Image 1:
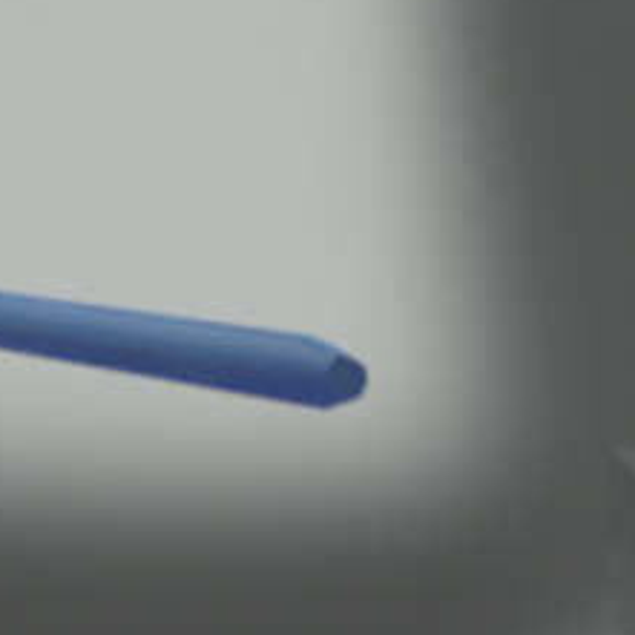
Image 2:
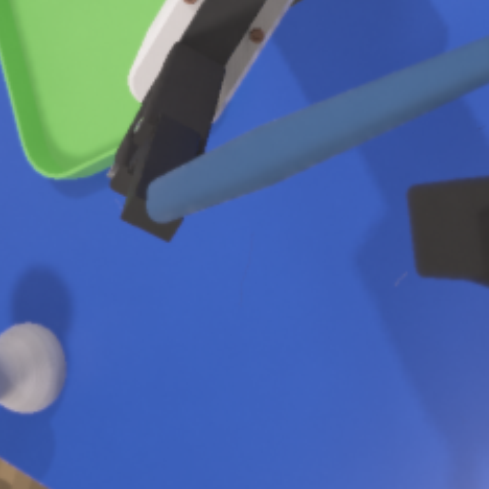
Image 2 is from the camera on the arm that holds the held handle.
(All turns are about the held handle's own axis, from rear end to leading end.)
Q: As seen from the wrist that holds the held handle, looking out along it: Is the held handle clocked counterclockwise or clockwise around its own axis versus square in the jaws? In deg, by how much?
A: 10.5 degrees clockwise

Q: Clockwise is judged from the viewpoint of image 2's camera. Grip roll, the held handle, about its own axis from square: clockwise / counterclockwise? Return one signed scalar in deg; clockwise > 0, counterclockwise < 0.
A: 10.5

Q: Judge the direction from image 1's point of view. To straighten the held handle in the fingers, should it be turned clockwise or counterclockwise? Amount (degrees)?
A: 10.5 degrees clockwise
